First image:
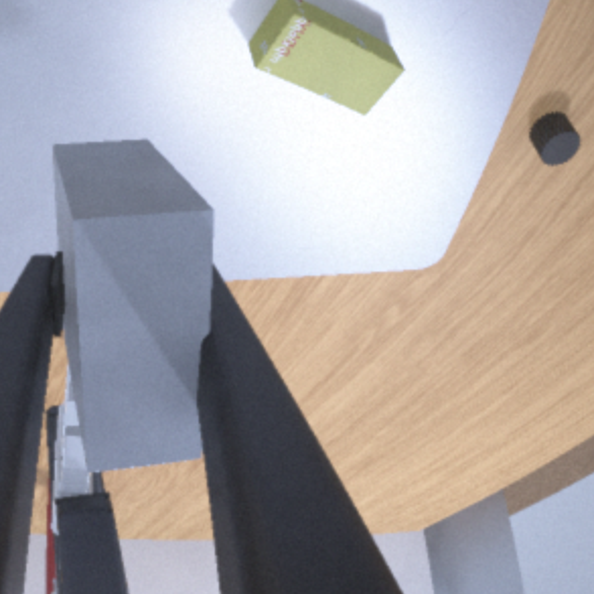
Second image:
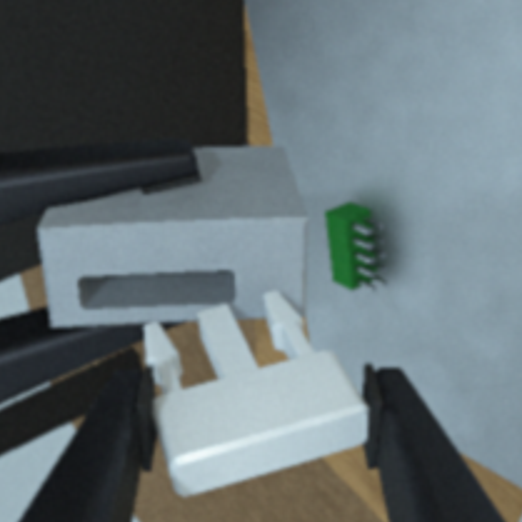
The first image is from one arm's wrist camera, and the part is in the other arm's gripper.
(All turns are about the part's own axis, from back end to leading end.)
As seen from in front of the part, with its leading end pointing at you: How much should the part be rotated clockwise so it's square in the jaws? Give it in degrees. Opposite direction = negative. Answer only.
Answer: -6

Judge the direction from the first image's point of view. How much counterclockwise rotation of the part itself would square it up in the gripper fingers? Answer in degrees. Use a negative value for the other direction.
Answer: 6

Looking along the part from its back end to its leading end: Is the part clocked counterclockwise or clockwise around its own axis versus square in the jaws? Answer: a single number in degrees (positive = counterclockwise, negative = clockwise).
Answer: 6

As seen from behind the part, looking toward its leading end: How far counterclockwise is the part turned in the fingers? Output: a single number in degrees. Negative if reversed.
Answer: 6
